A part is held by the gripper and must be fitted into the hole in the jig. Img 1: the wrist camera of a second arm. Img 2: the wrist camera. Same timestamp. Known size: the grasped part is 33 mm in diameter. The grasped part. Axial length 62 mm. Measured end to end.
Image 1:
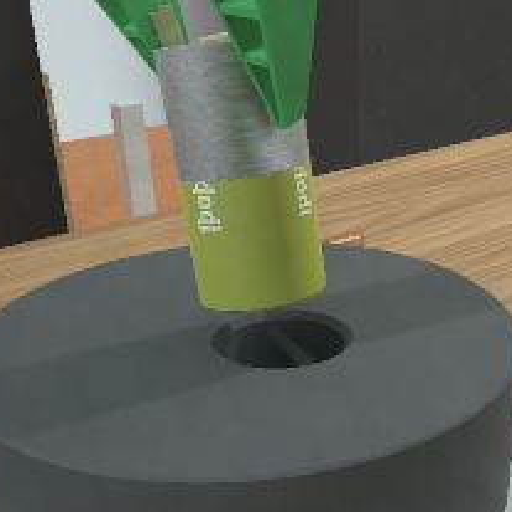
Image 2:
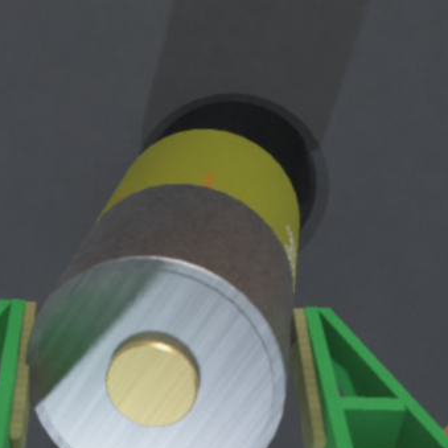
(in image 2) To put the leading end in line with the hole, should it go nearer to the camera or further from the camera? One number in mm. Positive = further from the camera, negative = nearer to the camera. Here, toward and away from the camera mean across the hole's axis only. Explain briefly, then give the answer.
Image 2: leading end at (206, 217), hole at (230, 188)
Image 1: leading end at (263, 292), hole at (282, 337)
Let g be the gap along the axis, d the offset away from image 2's camera, and s the offset to the right in image 2
s ≈ -5.1 mm
In image 2 it looks 4.2 mm out along the axis: 0.32 g + 0.95 d + 0.04 s = 4.2
In image 1 it looks 11.8 mm out along the axis: 0.91 g - 0.31 d - 0.27 s = 11.8
Solving: g = 11.7 mm, d = 0.7 mm
So: -0.7
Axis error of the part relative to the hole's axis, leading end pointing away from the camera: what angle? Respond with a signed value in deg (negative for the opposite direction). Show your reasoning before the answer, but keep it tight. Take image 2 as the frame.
Leading end at (206, 217)
50 mm back along its center line: (165, 341)
If it were straight, that would be at (221, 345)
The difference has a component of 9.3 px nearer to the camera
At about 6.8 px/mm, that's 9.3 / 6.8 = 1.4 mm
Its rear end leans asin(1.4 / 50) = 2° that way, so its leading end points further from the camera
So: 2
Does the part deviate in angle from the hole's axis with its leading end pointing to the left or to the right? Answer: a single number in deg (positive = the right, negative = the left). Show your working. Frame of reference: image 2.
Leading end at (206, 217)
50 mm back along its center line: (165, 341)
If it were straight, that would be at (221, 345)
The difference has a component of 54.9 px to the left
At about 7.47 px/mm, that's 54.9 / 7.47 = 7.3 mm
Its rear end leans asin(7.3 / 50) = 8° that way, so its leading end points to the right
So: 8
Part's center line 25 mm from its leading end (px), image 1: (248, 195)
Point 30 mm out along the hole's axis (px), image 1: (276, 226)
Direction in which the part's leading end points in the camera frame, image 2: [0.19, -0.27, 0.95]
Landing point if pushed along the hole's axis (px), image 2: (204, 196)
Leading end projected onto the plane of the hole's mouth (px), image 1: (266, 333)
